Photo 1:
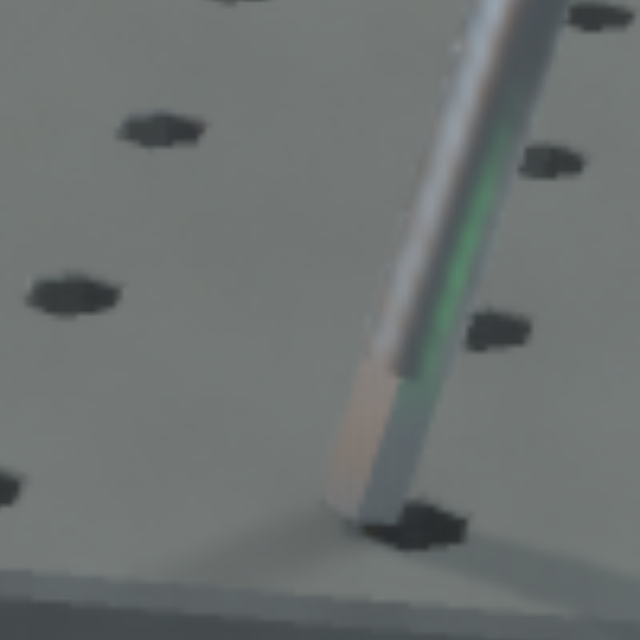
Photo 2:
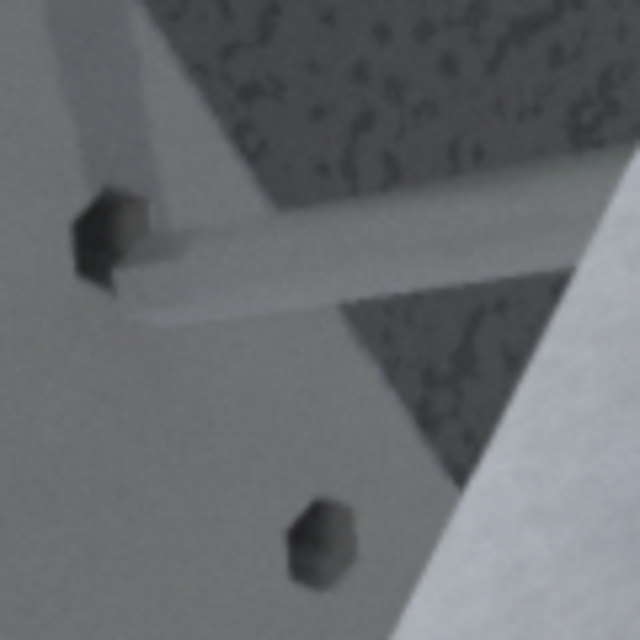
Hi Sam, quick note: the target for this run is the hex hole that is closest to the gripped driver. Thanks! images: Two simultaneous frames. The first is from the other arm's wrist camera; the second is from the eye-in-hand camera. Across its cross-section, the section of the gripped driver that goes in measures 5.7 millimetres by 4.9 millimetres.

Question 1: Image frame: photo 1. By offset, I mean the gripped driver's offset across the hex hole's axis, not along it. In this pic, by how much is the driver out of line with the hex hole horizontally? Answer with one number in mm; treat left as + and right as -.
+3.4 mm

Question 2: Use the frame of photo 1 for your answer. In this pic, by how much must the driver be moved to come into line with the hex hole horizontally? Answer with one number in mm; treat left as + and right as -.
-3.4 mm

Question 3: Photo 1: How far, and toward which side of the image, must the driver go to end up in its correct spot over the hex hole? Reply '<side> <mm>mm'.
right 3.4mm

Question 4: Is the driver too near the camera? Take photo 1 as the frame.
No

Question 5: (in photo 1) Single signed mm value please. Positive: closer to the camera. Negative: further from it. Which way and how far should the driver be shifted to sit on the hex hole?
0.7

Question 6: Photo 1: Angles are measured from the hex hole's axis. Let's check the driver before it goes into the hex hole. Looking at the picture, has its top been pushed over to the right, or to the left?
Right

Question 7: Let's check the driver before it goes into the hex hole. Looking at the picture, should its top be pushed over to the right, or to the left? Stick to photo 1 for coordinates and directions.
Left
